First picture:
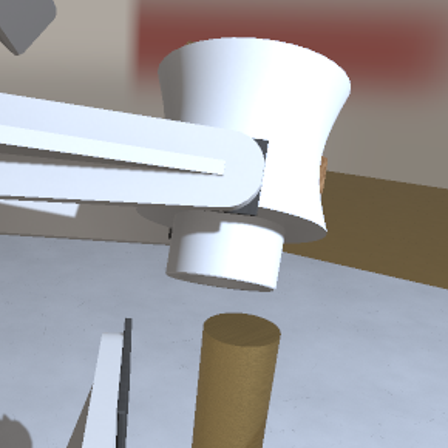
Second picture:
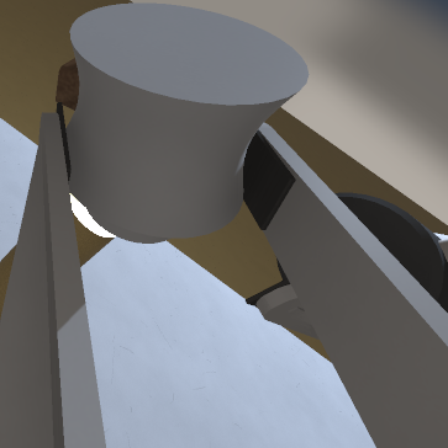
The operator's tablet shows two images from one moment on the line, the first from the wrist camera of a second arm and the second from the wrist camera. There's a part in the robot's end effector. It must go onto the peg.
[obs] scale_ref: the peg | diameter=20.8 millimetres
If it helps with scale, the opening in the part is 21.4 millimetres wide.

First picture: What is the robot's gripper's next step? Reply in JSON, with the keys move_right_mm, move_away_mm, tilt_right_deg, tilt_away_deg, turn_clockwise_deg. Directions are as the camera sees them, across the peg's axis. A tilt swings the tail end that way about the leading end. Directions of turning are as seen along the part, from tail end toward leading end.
{"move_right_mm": 7.1, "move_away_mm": 2.1, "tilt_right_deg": -2, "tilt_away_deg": -27, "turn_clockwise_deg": 0}
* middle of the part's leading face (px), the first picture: [219, 282]
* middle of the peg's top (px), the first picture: [241, 328]
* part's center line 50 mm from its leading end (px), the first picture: [250, 89]
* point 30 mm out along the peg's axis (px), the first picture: [255, 219]
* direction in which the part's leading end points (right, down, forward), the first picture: [-0.16, 0.99, 0.02]
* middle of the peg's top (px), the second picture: [95, 208]
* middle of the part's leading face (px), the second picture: [132, 203]
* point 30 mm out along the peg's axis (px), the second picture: [158, 147]
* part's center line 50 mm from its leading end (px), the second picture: [180, 46]
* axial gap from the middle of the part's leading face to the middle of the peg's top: 13.4 mm
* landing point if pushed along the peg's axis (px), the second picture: [104, 229]
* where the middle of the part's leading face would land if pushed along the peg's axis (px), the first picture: [214, 329]
